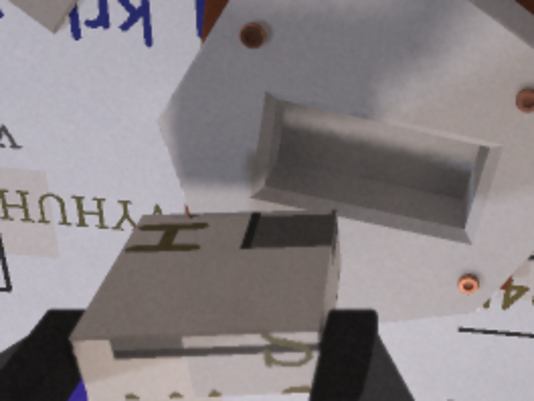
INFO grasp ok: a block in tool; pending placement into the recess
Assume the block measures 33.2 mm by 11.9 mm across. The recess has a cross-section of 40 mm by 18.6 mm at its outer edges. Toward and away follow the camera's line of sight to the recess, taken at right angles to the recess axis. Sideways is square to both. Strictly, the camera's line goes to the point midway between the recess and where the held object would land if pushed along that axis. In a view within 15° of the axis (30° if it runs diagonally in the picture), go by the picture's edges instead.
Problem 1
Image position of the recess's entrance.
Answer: (374, 172)
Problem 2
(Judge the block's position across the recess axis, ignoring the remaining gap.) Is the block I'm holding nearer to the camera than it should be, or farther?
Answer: It's farther than it should be.
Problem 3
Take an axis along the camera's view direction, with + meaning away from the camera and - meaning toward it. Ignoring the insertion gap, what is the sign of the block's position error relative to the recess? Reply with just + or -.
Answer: +
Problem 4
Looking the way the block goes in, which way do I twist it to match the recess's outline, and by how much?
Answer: Clockwise, 14°
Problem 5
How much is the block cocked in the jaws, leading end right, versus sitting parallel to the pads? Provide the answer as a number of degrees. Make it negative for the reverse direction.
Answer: -3
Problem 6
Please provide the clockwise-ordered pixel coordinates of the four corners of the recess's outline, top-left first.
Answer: (275, 103), (490, 152), (464, 234), (261, 191)
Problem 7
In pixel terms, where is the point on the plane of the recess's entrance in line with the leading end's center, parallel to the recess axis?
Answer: (260, 205)
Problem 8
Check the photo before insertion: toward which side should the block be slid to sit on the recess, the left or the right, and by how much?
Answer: The right, 18.2 mm
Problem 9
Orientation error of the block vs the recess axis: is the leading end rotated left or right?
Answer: left
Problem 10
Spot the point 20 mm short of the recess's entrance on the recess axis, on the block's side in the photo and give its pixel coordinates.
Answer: (362, 230)
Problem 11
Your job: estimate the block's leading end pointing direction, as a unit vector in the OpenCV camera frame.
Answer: [-0.06, -0.46, 0.89]
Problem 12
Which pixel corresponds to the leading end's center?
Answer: (245, 239)
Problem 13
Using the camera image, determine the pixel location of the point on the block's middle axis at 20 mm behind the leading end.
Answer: (219, 314)
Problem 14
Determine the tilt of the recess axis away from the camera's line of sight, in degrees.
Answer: 29
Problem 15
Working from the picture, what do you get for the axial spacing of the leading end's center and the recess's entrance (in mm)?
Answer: 11.7
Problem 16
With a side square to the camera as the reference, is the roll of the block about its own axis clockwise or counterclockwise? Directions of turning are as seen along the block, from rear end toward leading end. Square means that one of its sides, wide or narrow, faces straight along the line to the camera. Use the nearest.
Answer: counterclockwise
